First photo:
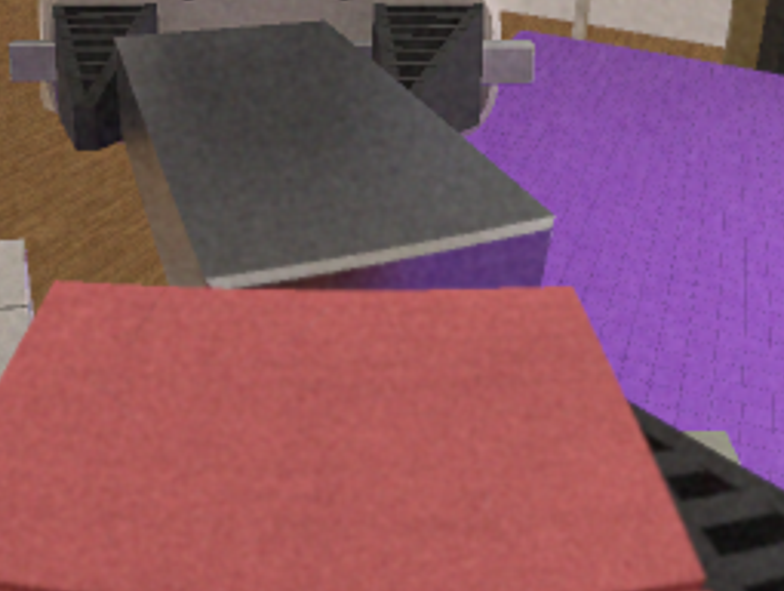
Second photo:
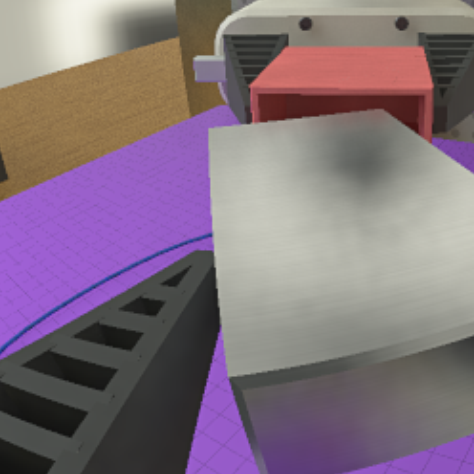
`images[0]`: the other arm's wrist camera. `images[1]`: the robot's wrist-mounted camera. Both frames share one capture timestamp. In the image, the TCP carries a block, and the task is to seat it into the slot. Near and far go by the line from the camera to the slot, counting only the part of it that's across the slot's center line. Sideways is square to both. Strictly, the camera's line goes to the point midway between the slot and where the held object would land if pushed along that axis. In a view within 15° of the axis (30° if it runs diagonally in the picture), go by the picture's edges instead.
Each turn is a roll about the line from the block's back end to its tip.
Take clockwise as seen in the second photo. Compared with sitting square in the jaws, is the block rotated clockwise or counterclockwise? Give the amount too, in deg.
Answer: Counterclockwise, 2°
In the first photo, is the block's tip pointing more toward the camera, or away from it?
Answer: Toward
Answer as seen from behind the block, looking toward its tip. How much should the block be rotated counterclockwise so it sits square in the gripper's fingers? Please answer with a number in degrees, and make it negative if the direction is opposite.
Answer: -2
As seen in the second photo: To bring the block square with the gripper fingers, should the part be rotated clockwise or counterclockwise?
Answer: Clockwise
